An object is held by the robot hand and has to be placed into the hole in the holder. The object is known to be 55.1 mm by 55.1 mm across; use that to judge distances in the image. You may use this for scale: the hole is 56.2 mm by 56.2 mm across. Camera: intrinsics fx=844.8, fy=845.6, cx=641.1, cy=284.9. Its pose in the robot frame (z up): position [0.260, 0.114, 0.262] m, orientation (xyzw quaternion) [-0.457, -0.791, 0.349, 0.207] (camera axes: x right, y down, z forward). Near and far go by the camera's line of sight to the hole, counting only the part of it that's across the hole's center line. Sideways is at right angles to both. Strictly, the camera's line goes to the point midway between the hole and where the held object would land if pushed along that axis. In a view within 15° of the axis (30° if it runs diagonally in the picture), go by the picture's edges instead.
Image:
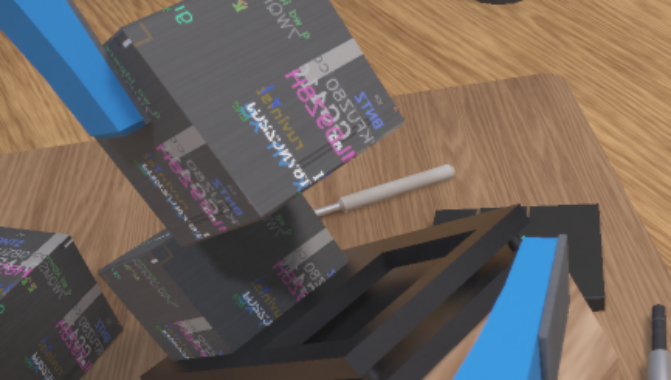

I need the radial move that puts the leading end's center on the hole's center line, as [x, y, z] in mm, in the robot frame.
[0.0, -0.1, 0.0]

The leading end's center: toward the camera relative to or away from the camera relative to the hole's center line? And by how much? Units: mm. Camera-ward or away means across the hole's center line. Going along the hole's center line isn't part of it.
0.1 mm toward

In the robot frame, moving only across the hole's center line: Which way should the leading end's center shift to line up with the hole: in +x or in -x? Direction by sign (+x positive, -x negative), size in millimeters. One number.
0.0

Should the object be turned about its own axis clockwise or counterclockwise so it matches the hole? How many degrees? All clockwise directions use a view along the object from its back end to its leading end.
0.0°

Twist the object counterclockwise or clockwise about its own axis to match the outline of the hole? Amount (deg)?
0.0°

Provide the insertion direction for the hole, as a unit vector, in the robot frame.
[0.00, 0.53, -0.85]

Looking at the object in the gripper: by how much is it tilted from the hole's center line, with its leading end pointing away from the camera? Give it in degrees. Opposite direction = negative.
-0.1

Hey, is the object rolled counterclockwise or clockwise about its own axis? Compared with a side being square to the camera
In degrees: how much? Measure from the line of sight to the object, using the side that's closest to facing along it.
28.2° counterclockwise

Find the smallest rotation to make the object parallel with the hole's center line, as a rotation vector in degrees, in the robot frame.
[0, 0, 0]
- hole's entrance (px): [368, 289]
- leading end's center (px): [294, 185]
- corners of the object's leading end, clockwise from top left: [186, 246], [317, 161], [403, 124], [264, 218]
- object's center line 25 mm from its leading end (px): [242, 112]
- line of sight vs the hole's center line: 77.1°
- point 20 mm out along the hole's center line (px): [331, 237]
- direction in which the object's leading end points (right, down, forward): [0.45, 0.81, 0.38]
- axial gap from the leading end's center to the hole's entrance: 38.9 mm
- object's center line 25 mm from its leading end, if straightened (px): [242, 112]
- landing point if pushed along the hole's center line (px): [368, 289]
